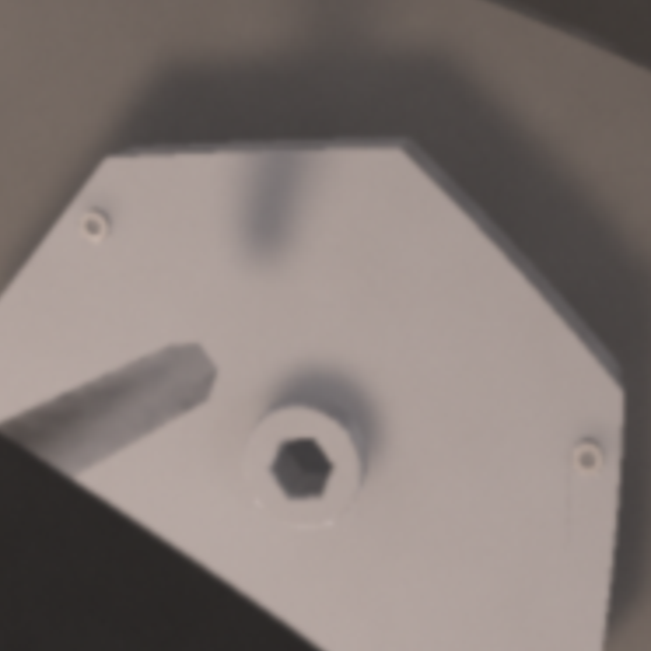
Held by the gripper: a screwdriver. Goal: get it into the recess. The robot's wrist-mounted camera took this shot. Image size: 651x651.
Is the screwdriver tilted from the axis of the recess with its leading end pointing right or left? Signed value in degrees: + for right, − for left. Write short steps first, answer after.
Leading end at (190, 371)
30 mm back along its center line: (96, 420)
If it were straight, that would be at (122, 437)
The difference has a component of 30.9 px left
At about 7.98 px/mm, that's 30.9 / 7.98 = 3.9 mm
Its tail end leans asin(3.9 / 30) = 7° that way, so its leading end points right
Final answer: 7
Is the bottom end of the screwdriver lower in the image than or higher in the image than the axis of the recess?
Higher
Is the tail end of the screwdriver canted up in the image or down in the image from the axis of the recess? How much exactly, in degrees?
Up, 1°
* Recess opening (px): (301, 468)
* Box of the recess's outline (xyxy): [271, 438, 332, 497]
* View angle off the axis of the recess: 22°
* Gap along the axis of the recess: 11.7 mm
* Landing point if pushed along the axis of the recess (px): (211, 350)
